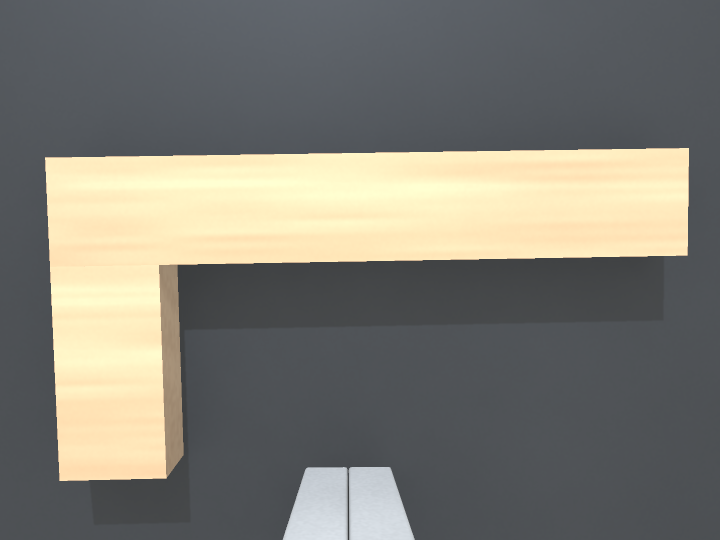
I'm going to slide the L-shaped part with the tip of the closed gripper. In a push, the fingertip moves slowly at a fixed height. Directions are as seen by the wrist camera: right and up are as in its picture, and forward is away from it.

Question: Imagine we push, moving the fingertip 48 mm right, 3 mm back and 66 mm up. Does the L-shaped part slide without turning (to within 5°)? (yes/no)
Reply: no

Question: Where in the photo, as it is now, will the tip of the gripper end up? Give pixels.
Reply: (593, 188)

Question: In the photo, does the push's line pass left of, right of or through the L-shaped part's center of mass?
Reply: Right of it
